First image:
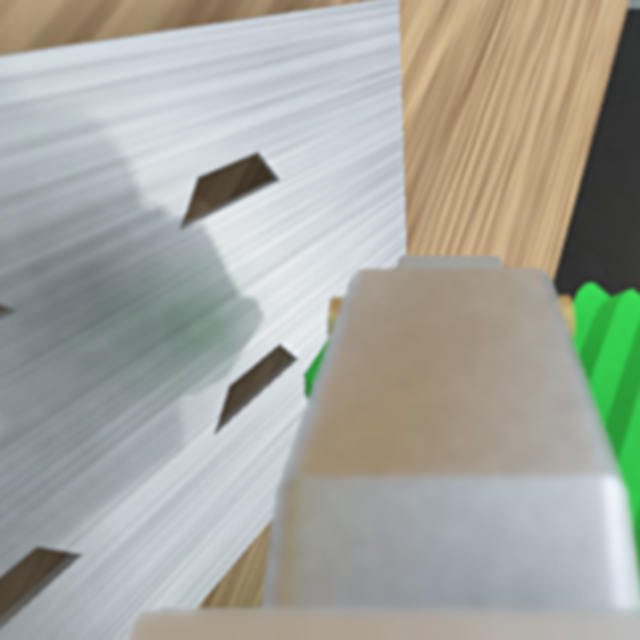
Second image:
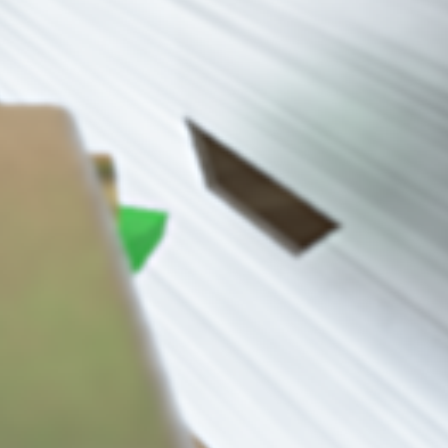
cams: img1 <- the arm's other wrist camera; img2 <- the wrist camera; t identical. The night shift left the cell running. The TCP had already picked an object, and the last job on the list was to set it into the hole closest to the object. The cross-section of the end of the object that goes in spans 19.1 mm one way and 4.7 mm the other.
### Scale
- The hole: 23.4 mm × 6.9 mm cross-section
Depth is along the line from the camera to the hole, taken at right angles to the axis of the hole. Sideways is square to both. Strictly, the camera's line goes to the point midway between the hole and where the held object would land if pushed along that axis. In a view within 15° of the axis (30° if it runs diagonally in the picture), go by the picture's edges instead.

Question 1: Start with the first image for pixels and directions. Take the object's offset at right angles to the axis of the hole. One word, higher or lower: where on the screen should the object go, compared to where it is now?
lower

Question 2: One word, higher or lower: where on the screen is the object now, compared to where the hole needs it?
higher

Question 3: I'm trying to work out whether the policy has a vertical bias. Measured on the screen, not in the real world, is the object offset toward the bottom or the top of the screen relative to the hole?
Top

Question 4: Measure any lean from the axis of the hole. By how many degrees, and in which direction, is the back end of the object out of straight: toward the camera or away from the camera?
10°, toward the camera

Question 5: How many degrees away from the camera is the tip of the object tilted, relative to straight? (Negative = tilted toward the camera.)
10°

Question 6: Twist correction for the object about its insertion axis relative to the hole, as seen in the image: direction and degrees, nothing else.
clockwise 24°

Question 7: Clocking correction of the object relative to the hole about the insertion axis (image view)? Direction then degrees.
CW 24 deg

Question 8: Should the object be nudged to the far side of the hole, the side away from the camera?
No

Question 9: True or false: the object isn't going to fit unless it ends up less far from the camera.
True
